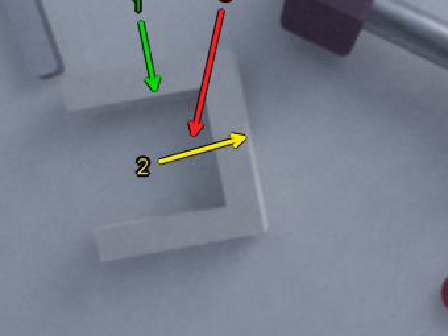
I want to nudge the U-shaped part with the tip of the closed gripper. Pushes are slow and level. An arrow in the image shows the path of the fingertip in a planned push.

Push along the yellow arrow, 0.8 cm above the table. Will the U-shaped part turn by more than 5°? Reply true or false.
false

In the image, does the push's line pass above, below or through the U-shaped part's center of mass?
Through it

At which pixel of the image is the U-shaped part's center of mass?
[186, 153]

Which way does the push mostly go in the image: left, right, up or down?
right

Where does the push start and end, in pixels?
From [160, 161] to [243, 137]
